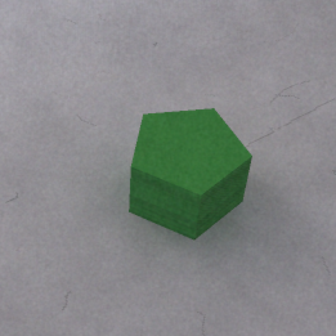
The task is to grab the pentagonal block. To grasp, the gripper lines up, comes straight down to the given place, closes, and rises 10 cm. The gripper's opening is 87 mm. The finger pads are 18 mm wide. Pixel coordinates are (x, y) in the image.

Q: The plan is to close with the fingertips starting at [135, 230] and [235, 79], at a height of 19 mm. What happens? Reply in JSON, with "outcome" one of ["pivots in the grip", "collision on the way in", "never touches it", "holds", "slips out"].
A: {"outcome": "holds"}
